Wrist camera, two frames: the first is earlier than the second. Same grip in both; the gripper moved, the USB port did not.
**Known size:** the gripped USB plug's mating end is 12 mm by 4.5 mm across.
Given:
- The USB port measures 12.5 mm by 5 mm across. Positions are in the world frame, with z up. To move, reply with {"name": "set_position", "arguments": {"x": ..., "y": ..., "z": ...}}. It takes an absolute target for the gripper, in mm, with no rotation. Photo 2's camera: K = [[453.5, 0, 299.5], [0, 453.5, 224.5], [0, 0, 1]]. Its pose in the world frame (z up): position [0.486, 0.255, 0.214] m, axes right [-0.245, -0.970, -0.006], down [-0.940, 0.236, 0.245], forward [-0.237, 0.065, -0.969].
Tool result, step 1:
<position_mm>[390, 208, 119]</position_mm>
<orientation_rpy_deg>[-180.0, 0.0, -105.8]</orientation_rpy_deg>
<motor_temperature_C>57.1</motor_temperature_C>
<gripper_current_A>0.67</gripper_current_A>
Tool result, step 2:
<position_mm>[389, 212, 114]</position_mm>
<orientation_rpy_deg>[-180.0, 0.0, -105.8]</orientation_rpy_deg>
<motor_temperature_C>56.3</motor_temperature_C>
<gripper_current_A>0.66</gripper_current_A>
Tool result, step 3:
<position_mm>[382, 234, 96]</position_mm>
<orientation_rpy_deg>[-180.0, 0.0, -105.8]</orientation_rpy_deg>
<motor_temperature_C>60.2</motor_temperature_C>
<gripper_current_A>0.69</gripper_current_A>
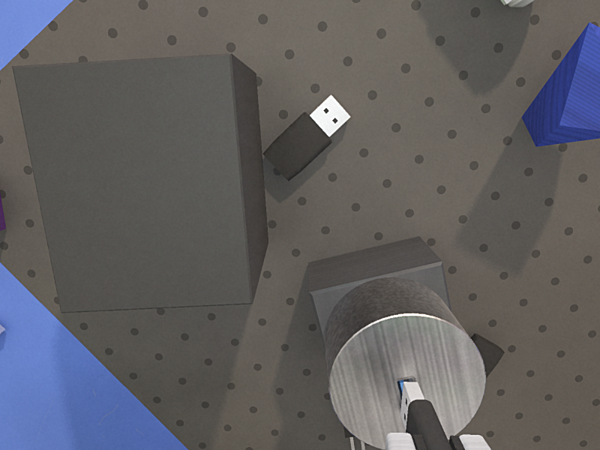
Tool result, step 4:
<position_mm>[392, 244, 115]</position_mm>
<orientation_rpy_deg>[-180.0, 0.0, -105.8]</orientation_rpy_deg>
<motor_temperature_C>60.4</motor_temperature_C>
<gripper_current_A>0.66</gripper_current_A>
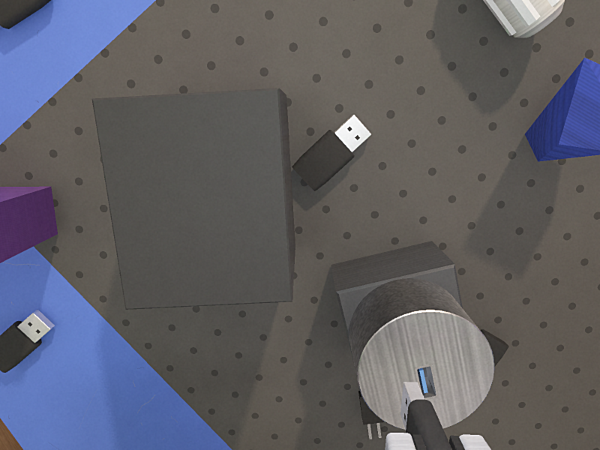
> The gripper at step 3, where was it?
[382, 234, 96]

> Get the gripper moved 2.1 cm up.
{"name": "set_position", "arguments": {"x": 392, "y": 244, "z": 136}}
